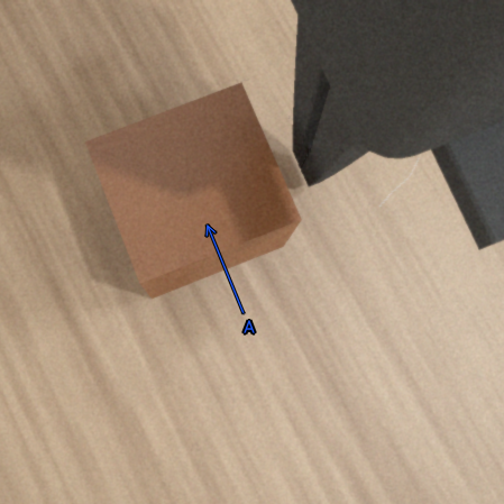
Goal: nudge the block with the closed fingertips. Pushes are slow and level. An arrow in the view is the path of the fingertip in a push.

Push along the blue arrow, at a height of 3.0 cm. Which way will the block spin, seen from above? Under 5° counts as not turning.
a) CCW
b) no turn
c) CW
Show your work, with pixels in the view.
The push goes from [243, 312] to [207, 225].
In the view, it goes mostly up.
The center of mass is at [193, 199]. Projected to the push's height, it's at [192, 189].
The push's line passes through the center of mass.
Pushing up, through the center of mass, slides it with almost no turn.
Answer: b
